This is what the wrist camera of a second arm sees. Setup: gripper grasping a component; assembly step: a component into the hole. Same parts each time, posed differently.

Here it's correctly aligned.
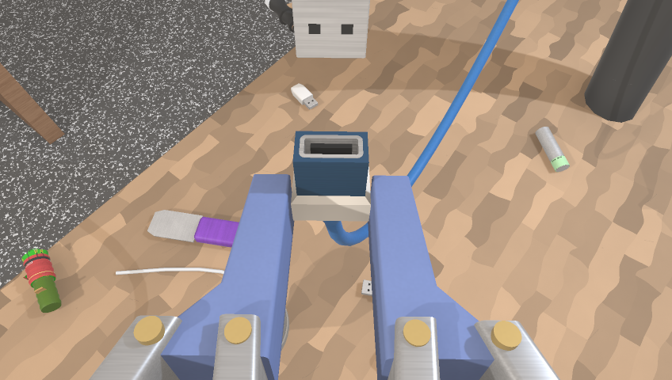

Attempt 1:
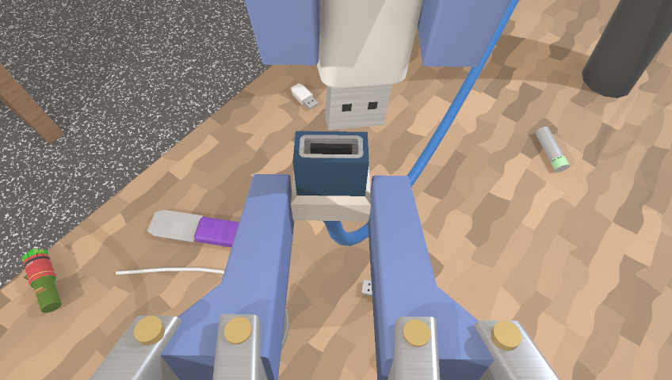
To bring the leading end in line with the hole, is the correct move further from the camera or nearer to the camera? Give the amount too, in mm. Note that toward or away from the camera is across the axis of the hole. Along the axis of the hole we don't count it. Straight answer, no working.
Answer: Nearer, 0.4 mm
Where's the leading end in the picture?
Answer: [354, 121]
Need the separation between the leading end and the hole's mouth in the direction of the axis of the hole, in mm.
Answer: 7.7 mm

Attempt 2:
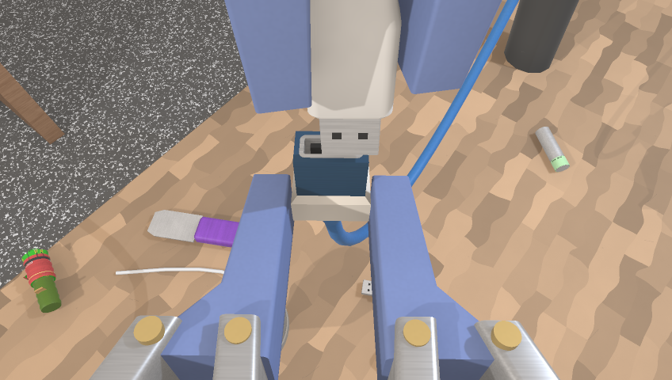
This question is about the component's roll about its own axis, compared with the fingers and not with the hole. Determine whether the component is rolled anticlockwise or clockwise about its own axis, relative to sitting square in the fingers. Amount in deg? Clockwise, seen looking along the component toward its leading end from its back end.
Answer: Clockwise, 14°
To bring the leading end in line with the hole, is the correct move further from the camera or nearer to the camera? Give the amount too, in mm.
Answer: Further, 3.1 mm
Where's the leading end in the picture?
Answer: [350, 148]
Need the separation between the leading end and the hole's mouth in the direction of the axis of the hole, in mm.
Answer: 3.1 mm

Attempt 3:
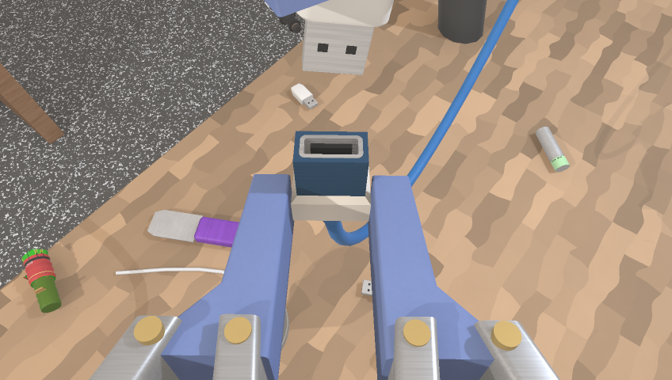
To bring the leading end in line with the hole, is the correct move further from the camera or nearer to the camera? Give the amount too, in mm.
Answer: Nearer, 5.2 mm
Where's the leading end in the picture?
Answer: [332, 66]
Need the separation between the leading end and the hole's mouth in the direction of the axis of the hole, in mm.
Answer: 17.8 mm

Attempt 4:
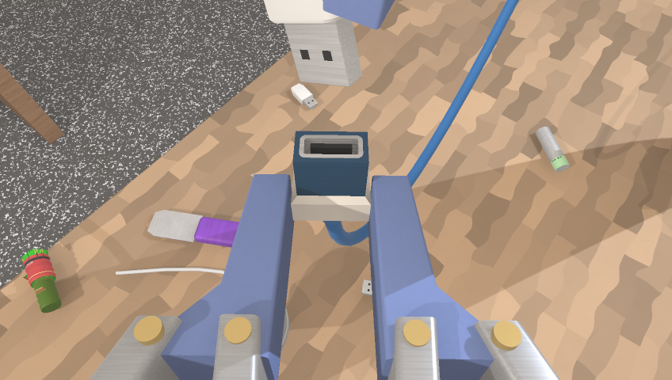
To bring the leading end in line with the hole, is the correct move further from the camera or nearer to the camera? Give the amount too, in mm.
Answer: Nearer, 0.1 mm
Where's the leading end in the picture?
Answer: [330, 79]
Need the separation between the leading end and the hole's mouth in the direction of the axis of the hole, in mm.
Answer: 18.8 mm

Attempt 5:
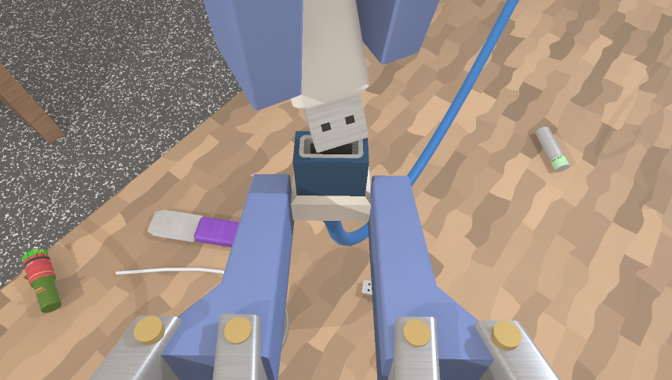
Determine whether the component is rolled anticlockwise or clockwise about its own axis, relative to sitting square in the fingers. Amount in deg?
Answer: Clockwise, 16°
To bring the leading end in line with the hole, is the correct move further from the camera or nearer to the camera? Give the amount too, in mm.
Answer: Nearer, 0.1 mm
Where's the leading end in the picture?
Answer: [340, 140]
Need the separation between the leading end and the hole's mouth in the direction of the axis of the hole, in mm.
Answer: 1.8 mm

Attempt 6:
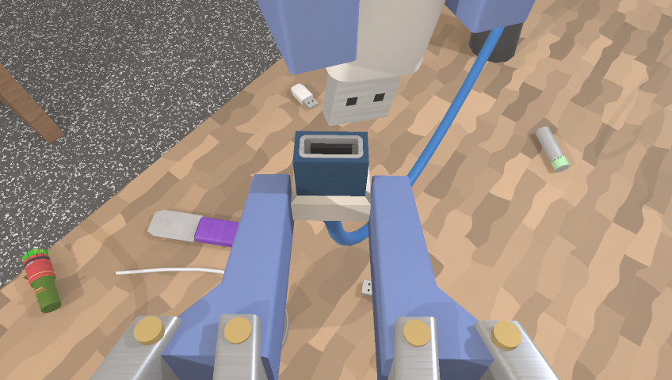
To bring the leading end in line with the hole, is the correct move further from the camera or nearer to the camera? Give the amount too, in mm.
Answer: Further, 5.1 mm
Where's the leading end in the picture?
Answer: [354, 113]
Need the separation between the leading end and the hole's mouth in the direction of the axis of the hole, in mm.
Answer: 15.1 mm

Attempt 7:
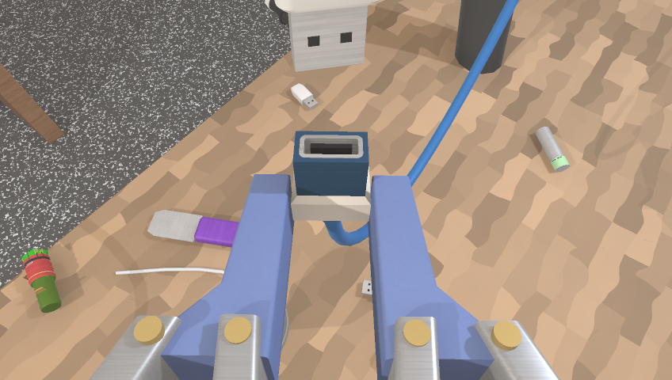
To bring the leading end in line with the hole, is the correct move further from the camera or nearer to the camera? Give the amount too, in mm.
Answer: Further, 1.8 mm
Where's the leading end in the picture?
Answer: [327, 60]
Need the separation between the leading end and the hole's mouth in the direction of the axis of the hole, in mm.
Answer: 24.5 mm
